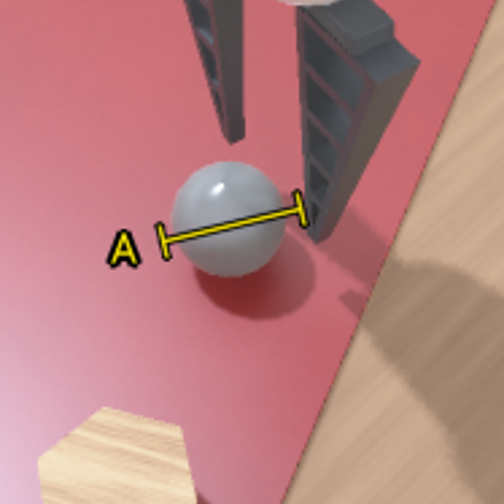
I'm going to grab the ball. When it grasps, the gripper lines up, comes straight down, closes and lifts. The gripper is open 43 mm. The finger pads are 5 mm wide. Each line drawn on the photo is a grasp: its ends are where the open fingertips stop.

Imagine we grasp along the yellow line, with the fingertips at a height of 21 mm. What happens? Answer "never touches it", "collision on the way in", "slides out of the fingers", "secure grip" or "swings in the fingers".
secure grip
